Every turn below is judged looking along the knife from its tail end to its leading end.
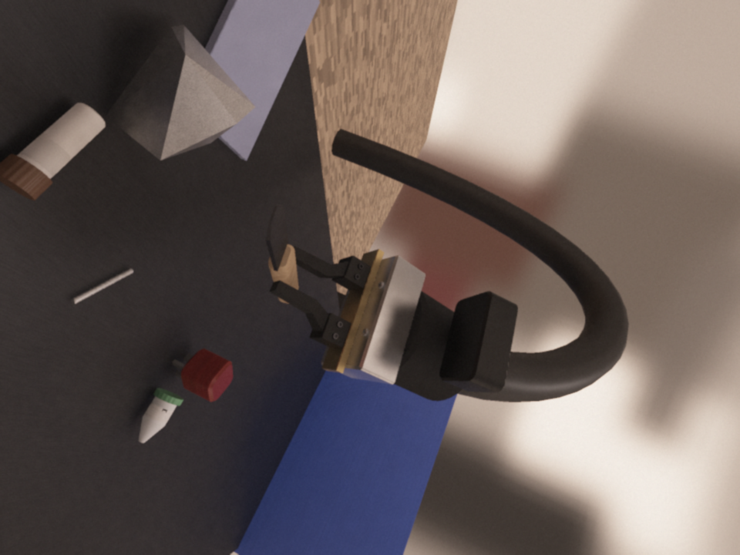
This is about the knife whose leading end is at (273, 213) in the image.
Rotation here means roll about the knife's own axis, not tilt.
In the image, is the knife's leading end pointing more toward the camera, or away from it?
Toward
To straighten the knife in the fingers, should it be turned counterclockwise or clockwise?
Counterclockwise
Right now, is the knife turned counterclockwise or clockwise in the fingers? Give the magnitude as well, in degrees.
Clockwise, 5°
